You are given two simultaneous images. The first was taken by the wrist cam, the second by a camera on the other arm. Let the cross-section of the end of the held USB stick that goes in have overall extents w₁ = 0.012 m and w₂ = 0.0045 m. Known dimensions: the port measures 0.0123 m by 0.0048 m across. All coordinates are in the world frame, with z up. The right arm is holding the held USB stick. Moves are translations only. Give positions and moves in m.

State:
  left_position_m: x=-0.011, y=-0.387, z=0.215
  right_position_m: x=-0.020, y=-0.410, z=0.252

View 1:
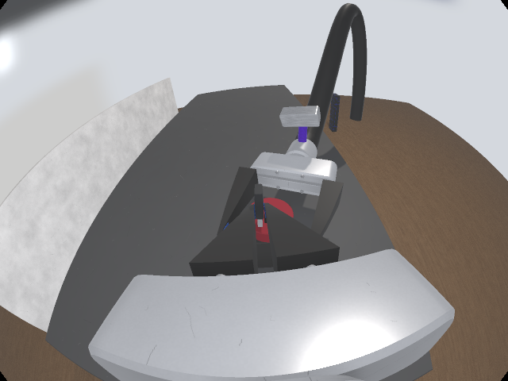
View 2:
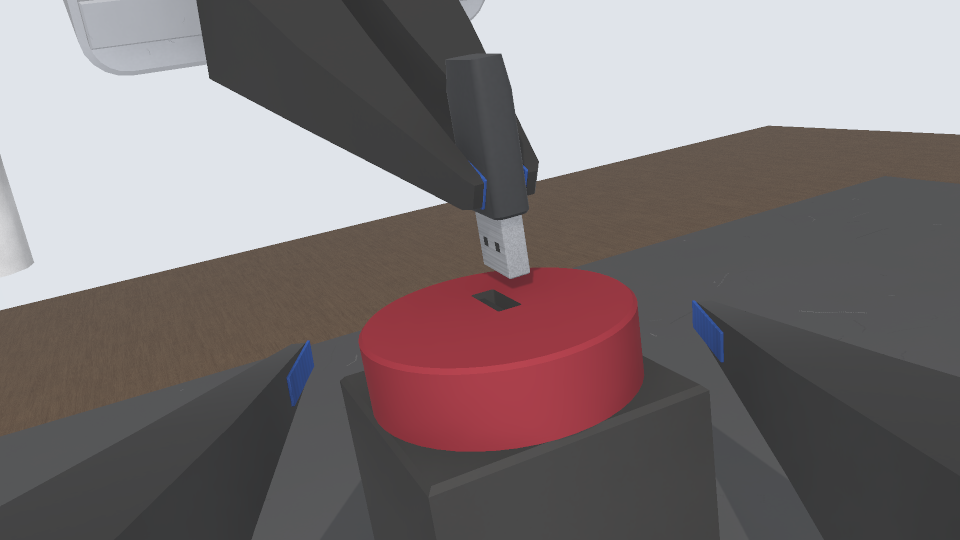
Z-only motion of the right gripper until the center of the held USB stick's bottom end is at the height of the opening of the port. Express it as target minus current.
x=0.000, y=0.000, z=-0.003
